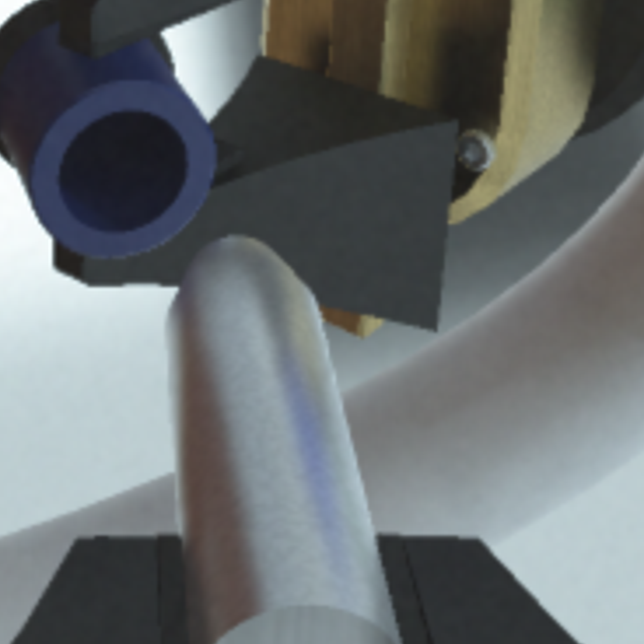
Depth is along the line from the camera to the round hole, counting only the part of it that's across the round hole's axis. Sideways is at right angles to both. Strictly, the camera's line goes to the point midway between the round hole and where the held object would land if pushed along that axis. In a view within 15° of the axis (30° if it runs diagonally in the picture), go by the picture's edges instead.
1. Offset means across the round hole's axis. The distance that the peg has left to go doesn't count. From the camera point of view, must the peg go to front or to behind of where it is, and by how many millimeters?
To behind, 1 mm
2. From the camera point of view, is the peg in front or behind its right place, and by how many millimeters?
In front, 1 mm
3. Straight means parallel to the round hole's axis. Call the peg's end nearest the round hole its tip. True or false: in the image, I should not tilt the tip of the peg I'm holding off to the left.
False
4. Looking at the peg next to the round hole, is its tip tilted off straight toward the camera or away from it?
Its tip is tilted off away from the camera.
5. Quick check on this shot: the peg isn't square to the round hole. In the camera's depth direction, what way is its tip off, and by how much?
Away from the camera, 7°
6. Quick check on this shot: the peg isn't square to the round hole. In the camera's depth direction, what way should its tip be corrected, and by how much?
Toward the camera, 7°
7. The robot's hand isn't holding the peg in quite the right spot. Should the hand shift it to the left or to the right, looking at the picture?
It should shift it to the left.
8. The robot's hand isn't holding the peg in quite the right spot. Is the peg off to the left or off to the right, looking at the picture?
It's off to the right.
